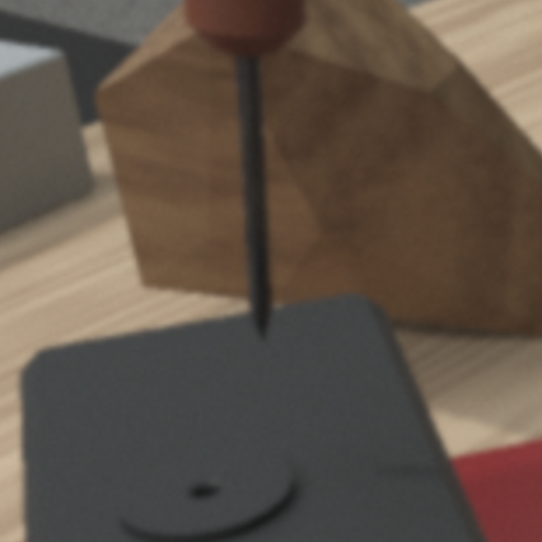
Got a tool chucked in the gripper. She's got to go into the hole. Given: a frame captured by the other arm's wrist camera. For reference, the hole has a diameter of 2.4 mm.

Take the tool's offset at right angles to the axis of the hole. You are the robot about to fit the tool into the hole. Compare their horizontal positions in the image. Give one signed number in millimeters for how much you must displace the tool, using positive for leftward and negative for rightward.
+7.0 mm
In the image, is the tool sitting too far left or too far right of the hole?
Right
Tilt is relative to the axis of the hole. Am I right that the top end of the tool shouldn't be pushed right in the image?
Yes
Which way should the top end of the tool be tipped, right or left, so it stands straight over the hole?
It should be tipped left.
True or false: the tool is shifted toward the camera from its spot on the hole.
False
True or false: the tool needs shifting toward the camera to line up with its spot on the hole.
True
